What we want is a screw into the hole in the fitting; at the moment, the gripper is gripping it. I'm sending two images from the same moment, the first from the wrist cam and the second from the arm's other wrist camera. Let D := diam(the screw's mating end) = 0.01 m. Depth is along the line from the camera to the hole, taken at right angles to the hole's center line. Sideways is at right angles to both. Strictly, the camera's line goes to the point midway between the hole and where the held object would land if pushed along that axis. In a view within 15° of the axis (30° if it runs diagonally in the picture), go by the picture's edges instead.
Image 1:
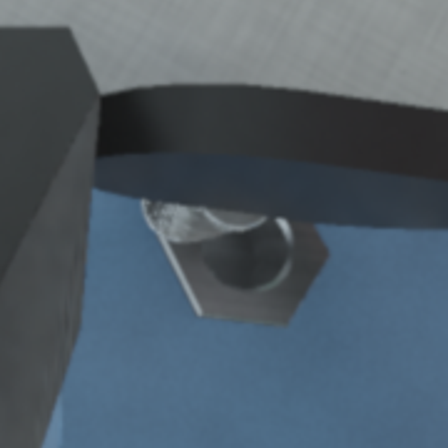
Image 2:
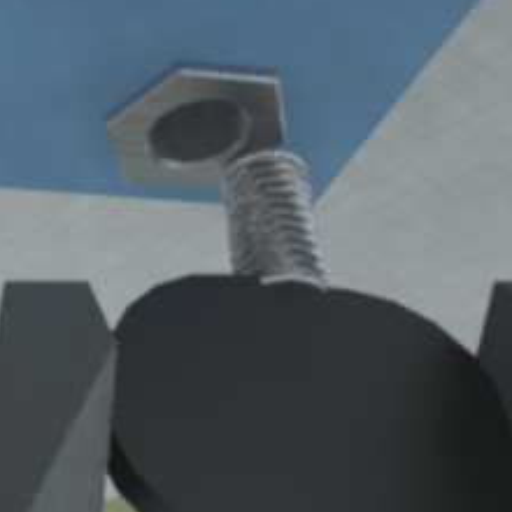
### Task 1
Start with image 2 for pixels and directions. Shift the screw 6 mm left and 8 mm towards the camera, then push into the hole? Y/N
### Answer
No. Tilt the screw's back end 3.0° right and 4.2° away from the camera, pivoting on its leading end. Then make that move, and slide it straight in.
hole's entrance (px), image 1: [246, 244]
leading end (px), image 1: [177, 204]
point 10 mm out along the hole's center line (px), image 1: [274, 234]
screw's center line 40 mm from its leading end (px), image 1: [336, 151]
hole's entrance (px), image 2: [197, 135]
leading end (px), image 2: [263, 176]
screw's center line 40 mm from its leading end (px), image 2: [309, 488]
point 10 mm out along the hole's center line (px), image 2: [209, 205]
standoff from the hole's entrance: 2 mm
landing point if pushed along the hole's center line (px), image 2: [260, 162]
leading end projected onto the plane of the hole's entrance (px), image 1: [173, 206]

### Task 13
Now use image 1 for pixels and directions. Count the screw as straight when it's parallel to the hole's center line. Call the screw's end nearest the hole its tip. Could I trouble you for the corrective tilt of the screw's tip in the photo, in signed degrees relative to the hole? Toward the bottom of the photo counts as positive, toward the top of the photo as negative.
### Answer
+4.3°

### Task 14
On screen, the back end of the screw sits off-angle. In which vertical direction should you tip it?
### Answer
Up
